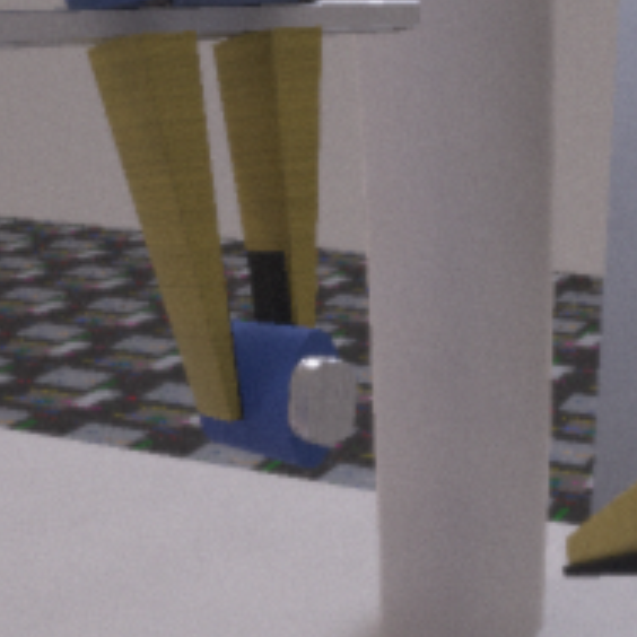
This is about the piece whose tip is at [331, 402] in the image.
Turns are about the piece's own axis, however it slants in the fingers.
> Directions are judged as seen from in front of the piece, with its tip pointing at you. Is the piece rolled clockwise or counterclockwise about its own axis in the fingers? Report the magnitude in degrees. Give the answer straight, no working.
13° clockwise

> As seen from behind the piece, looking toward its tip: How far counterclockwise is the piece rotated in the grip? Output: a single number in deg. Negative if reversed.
13

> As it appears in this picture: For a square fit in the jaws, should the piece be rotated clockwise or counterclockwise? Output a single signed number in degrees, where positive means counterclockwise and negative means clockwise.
13
